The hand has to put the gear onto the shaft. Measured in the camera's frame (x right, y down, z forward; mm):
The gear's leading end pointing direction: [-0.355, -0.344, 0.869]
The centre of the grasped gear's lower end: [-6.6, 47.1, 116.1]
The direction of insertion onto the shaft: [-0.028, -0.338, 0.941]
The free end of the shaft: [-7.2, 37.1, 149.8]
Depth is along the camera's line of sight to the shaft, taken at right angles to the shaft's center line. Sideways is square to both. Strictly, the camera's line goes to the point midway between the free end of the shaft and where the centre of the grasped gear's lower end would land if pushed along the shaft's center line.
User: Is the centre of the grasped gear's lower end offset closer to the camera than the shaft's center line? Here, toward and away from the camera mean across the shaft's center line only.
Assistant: Yes
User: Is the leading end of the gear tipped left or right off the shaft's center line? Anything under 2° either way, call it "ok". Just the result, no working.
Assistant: Left
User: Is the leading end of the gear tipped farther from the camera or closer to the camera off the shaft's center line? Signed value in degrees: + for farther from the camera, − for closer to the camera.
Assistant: -1
